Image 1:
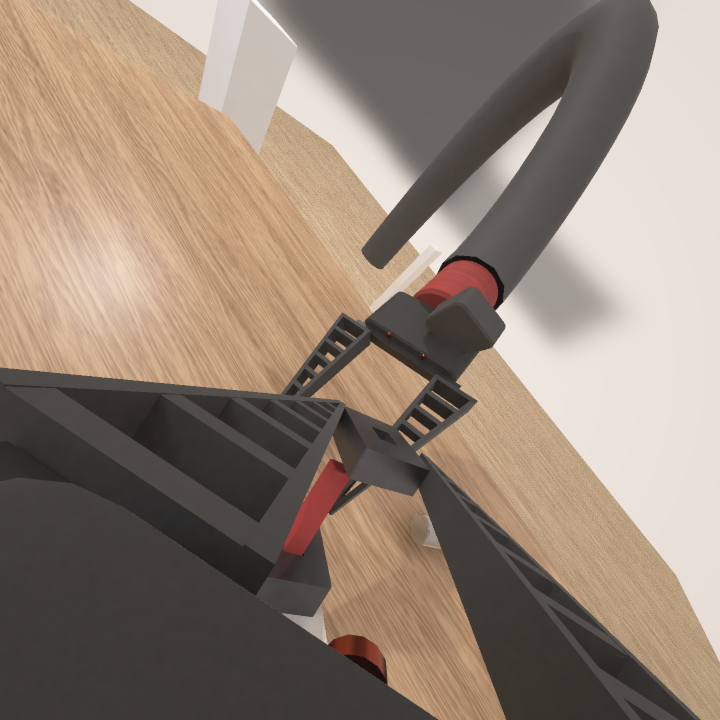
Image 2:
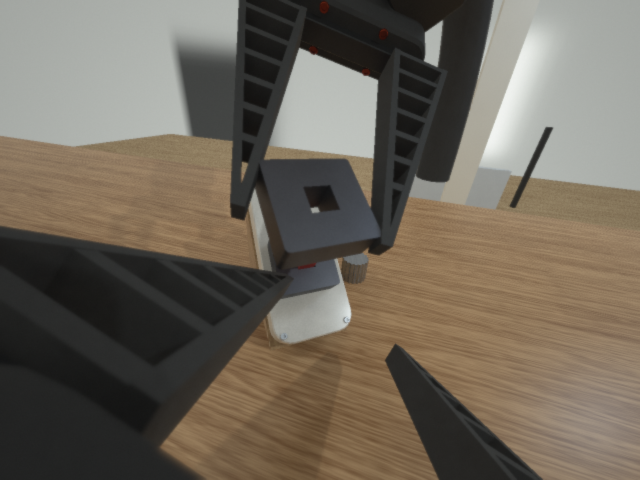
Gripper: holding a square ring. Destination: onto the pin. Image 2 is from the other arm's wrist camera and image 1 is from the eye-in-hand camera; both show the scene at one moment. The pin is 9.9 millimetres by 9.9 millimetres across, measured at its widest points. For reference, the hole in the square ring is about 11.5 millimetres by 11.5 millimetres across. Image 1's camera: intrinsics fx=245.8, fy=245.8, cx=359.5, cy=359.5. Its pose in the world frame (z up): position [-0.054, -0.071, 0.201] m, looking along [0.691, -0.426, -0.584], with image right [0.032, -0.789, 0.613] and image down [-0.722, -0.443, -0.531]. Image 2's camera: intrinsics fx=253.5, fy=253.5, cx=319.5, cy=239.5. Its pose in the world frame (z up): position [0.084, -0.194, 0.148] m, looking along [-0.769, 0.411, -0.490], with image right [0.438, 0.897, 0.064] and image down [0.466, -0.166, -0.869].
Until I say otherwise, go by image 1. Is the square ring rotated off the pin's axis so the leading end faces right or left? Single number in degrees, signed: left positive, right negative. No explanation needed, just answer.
0

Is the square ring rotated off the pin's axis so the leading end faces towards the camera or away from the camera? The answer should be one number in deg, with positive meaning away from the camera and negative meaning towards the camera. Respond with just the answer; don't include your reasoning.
7

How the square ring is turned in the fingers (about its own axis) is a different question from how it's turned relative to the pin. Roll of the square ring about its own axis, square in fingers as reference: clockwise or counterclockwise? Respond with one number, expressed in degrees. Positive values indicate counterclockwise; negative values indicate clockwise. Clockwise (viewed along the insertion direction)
26

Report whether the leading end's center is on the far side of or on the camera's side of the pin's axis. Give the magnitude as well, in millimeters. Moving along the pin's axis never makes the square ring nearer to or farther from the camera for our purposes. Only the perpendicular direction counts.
3.9 mm to the far side

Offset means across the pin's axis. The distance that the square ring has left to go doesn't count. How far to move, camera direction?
3.9 mm toward the camera.

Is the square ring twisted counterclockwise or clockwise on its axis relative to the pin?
counterclockwise

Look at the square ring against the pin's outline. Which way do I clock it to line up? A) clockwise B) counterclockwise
A
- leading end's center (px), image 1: (368, 460)
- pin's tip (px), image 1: (341, 466)
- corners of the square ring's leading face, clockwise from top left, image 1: (329, 428), (382, 448), (414, 497), (348, 479)
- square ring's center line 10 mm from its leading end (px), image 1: (378, 444)
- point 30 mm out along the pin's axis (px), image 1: (372, 416)
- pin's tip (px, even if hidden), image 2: (327, 230)
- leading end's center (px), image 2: (309, 219)
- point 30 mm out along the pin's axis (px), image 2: (353, 198)
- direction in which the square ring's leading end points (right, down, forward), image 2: [-0.32, 0.45, 0.83]
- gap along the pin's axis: 9.5 mm
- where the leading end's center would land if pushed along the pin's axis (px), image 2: (304, 228)
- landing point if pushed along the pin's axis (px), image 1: (359, 476)

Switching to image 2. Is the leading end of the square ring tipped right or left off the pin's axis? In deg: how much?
2 degrees left

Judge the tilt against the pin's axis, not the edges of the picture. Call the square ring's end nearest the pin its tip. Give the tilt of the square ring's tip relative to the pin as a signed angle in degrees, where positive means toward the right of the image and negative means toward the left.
-2°
